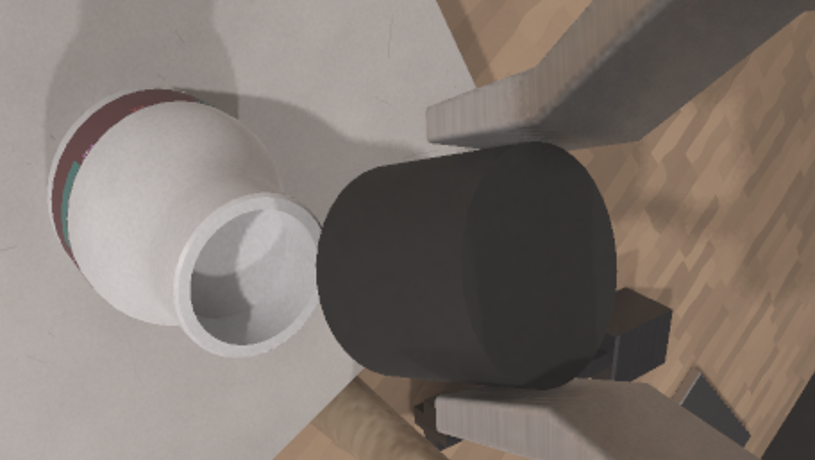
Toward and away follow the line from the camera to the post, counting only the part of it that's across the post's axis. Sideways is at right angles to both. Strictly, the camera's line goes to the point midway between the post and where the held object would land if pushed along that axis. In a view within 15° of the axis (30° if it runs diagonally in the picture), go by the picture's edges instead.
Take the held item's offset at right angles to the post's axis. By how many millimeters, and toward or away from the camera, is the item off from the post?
12.3 mm away from the camera.

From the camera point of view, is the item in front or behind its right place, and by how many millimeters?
Behind, 12.3 mm

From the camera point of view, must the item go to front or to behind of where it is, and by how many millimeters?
To front, 12.3 mm

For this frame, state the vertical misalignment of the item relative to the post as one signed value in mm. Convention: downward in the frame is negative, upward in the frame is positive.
+13.2 mm

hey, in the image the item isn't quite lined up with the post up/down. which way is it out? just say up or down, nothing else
up

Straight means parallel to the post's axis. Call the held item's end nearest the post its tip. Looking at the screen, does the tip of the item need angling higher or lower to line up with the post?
Higher
